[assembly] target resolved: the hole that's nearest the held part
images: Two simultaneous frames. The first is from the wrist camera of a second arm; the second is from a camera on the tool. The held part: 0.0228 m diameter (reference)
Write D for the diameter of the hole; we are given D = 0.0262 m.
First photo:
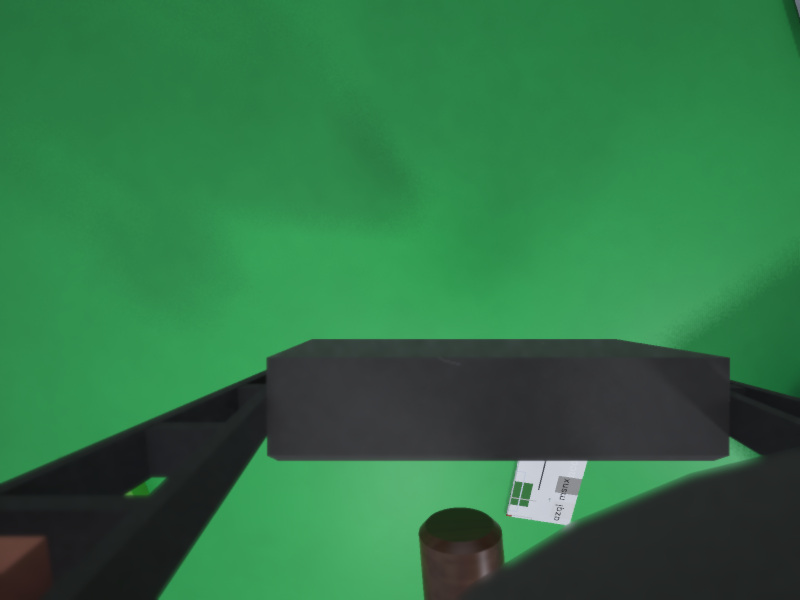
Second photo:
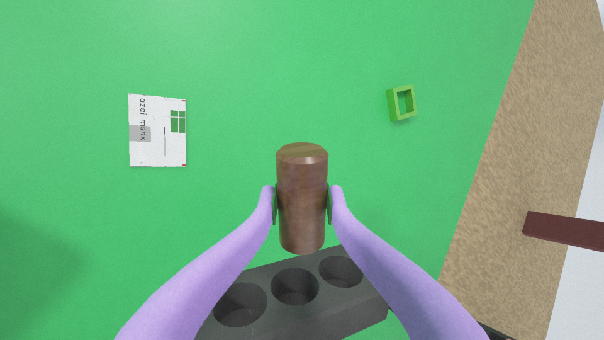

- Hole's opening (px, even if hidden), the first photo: [471, 431]
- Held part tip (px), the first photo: [459, 523]
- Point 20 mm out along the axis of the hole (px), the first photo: [471, 504]
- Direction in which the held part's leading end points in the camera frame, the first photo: [-0.08, -1.00, 0.04]
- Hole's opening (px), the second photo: [294, 285]
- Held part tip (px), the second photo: [302, 241]
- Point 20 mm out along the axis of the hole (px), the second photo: [296, 254]
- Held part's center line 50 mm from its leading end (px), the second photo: [302, 149]
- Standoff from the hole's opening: 25.8 mm
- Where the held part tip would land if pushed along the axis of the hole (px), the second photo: [299, 281]
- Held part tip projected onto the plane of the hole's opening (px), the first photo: [459, 430]
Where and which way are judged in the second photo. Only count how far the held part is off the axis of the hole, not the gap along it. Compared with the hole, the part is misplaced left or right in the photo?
Right
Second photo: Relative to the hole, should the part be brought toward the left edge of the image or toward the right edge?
It should be brought toward the left edge.
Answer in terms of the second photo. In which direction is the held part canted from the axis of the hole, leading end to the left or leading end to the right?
Right
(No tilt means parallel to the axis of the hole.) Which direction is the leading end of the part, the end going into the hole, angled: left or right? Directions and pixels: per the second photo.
right
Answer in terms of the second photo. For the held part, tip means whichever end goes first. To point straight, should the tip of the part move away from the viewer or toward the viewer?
toward
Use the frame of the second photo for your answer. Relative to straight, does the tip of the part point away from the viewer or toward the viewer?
away
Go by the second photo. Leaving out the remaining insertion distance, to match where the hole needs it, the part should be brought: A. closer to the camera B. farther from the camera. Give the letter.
A
